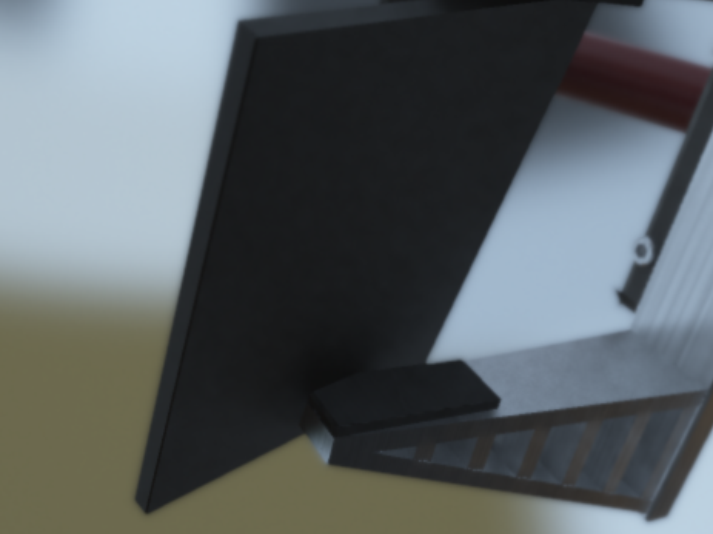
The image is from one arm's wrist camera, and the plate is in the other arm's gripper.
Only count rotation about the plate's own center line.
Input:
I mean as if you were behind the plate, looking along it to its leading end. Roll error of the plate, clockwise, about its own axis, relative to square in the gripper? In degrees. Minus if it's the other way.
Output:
-10
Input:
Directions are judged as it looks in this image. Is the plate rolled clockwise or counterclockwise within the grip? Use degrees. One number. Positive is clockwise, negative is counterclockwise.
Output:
+10
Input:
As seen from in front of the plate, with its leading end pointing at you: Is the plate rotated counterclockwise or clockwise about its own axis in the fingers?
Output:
Clockwise
